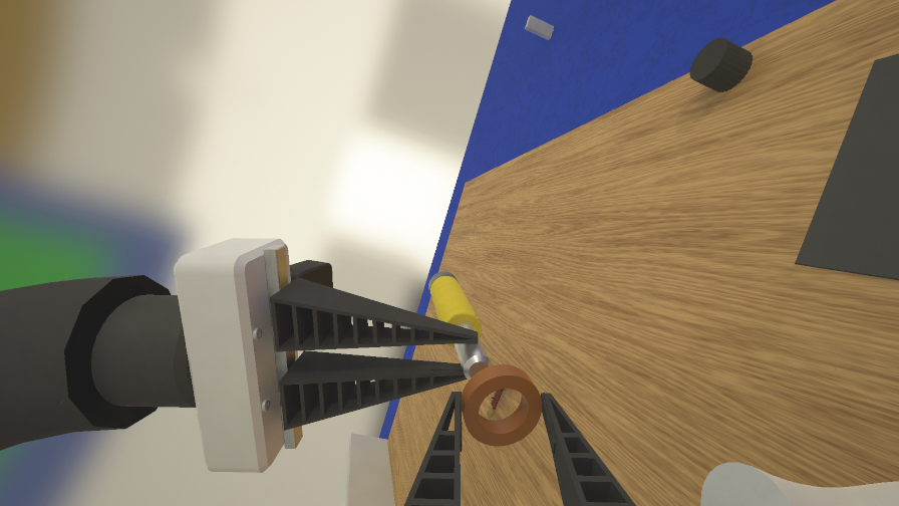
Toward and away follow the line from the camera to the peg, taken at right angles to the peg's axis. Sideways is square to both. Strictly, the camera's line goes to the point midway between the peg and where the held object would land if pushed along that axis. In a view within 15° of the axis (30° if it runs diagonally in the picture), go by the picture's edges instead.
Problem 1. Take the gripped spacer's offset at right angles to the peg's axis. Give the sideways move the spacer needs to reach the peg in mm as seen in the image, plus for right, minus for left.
-2.5 mm
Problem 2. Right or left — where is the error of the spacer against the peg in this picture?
Right
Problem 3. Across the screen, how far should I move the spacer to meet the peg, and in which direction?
2.5 mm to the left
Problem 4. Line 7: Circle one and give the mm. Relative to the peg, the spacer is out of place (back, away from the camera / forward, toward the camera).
Back, away from the camera, 1.9 mm
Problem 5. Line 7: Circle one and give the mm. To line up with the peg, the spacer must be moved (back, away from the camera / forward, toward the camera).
Forward, toward the camera, 1.9 mm
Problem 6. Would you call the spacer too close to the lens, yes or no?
No
